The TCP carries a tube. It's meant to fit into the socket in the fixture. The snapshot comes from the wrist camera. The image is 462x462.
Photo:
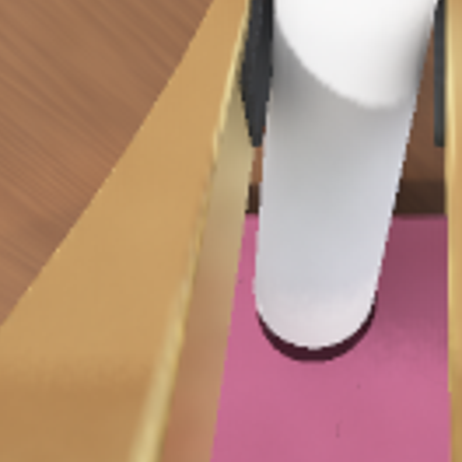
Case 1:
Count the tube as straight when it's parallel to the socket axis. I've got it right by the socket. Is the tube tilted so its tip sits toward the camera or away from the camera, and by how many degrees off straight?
Tip away from the camera, 2°

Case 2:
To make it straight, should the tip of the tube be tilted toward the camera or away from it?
The tip should be tilted 2° toward the camera.

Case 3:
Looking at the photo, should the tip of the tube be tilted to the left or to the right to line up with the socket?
To the right.
